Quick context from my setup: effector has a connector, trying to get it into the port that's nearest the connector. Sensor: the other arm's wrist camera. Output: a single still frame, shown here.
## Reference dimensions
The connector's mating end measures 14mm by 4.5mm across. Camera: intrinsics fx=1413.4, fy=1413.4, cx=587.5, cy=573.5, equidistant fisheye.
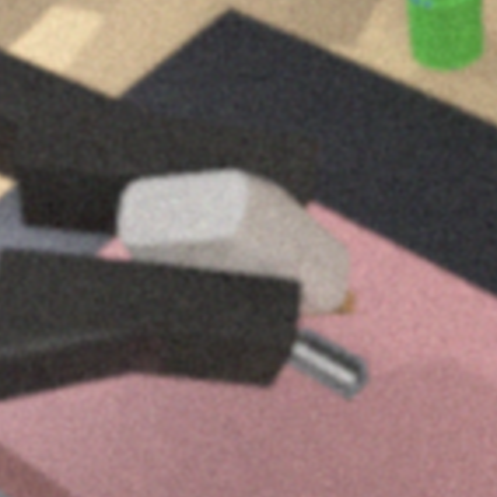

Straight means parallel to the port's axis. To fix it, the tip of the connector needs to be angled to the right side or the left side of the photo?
It needs to be angled to the left side.
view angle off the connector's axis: 30°
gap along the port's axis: 12.8 mm
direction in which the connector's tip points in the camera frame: [0.23, 0.12, 0.97]
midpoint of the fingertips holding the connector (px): (294, 267)
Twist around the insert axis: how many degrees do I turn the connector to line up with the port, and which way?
29°, clockwise
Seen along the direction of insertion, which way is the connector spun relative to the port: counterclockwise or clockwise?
It's spun counterclockwise.
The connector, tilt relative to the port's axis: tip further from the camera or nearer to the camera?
further
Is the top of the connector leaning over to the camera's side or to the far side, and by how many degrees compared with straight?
To the camera's side, 18 degrees.
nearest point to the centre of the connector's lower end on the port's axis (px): (308, 300)
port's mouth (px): (321, 359)
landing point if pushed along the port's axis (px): (321, 359)
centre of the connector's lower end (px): (308, 300)
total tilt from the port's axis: 26°
